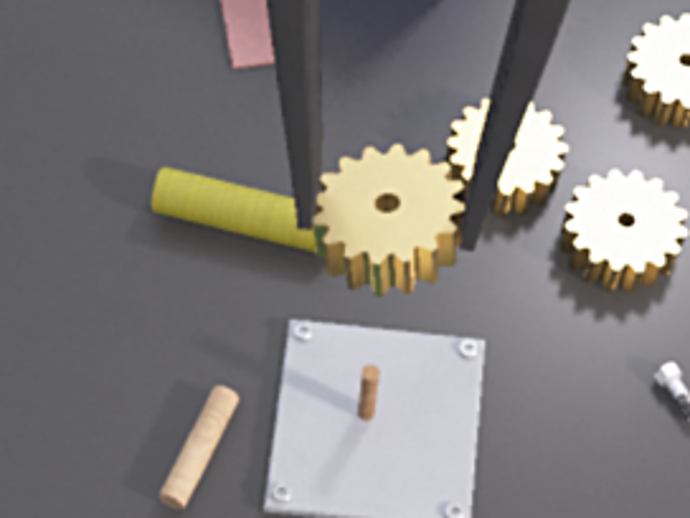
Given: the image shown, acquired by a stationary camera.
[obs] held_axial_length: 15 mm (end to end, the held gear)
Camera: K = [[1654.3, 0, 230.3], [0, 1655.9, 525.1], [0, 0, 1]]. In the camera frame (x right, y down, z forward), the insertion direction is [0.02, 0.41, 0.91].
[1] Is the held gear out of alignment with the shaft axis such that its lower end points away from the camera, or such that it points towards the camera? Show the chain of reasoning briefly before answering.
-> If it were straight, the held gear would be seen about 35° from end-on
It's seen about 40° from end-on
Its top leans 40 - 35 = 5° away from the camera, so its lower end points towards the camera
=> towards
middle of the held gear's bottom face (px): [389, 236]
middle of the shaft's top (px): [370, 372]
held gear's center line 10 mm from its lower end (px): [388, 214]
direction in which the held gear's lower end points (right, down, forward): [0.13, 0.50, 0.86]
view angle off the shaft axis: 30 degrees
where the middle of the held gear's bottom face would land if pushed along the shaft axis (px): [373, 372]
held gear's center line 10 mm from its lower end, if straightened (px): [392, 217]
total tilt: 9 degrees
